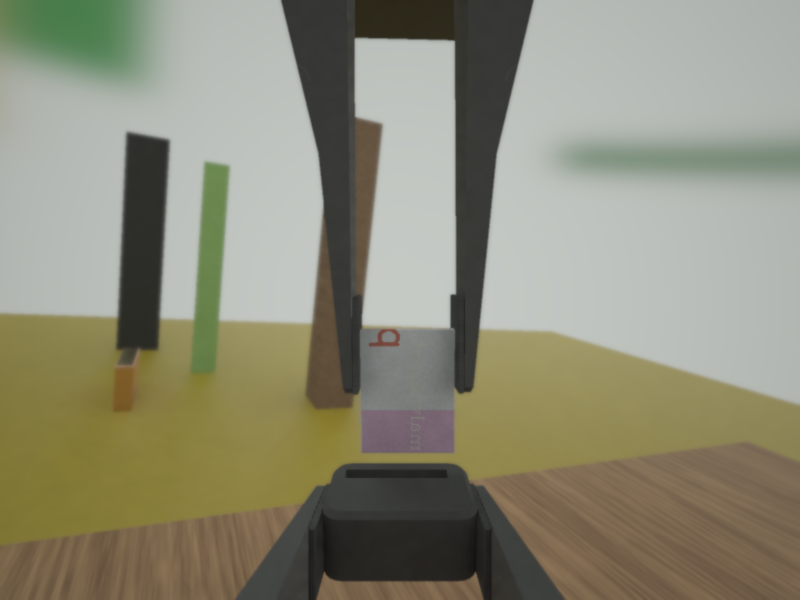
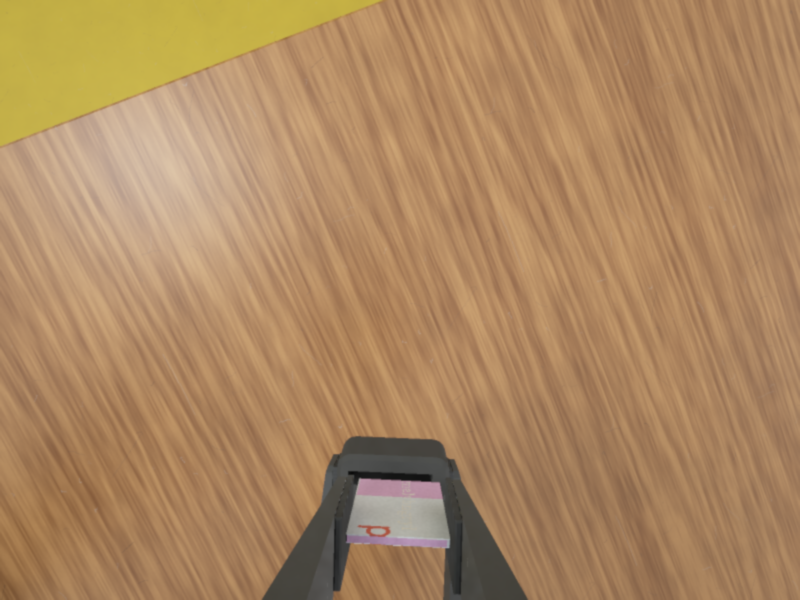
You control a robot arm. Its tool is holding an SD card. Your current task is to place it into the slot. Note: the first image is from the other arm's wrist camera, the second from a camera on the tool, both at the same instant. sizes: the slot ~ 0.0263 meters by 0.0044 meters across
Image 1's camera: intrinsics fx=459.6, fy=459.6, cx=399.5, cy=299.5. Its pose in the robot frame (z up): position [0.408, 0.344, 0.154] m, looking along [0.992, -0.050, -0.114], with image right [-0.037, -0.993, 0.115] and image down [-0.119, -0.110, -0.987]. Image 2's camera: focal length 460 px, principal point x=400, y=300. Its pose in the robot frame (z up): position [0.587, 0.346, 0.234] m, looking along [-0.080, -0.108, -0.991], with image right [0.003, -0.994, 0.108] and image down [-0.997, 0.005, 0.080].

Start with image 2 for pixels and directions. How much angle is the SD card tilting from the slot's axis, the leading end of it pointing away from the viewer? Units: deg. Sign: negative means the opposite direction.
4.0

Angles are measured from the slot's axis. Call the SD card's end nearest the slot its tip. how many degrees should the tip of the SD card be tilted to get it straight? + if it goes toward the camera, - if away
+4.0°

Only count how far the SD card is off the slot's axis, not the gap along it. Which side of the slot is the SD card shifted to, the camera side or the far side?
The camera side, 1.3 mm.

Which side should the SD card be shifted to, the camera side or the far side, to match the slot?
The far side, 1.3 mm.

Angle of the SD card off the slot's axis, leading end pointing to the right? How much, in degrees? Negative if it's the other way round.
0.2

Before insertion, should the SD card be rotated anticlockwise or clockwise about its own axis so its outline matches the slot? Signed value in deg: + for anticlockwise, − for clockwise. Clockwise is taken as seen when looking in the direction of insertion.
0.3
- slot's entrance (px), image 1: x=396, y=473
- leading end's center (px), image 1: x=407, y=451
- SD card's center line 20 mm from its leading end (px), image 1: x=407, y=375
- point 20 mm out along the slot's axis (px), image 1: x=396, y=398
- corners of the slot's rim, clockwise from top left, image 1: x=346, y=469, x=446, y=469, x=448, y=478, x=344, y=478
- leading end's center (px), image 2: x=399, y=483
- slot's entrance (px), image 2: x=389, y=479
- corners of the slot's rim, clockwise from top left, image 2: x=348, y=470, x=432, y=474, x=431, y=487, x=347, y=484
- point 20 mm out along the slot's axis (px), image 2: x=387, y=514
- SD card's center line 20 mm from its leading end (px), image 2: x=398, y=516
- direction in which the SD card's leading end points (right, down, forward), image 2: [0.01, -0.01, 1.00]
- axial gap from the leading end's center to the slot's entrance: 5.3 mm
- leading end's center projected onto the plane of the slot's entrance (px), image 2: x=399, y=475
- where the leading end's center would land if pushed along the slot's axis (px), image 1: x=407, y=471
